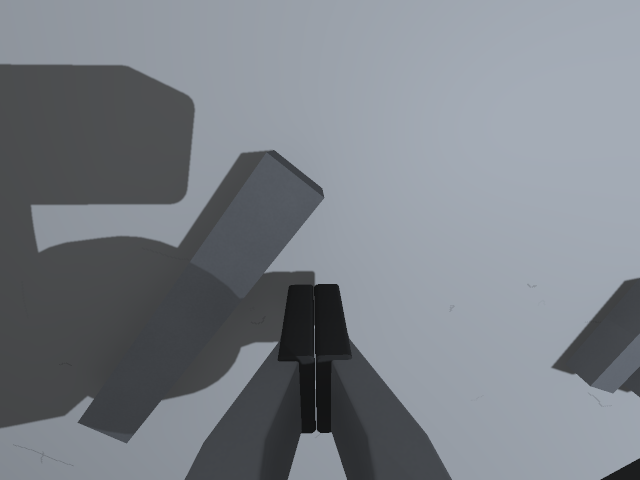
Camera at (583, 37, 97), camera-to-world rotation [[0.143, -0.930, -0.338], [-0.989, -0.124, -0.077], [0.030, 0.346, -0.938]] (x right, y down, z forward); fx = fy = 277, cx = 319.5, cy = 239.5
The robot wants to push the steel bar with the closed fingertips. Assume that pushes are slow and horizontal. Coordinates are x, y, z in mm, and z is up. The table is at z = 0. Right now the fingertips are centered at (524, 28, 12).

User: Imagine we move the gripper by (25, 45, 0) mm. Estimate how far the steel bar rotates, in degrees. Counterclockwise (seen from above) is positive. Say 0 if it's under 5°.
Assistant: 32

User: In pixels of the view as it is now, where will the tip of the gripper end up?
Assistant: (185, 233)

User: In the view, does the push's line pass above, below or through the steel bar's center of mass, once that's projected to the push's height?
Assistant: Above it

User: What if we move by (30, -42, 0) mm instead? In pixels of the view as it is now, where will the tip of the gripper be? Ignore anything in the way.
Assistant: (450, 254)

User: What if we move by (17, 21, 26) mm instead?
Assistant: (239, 312)
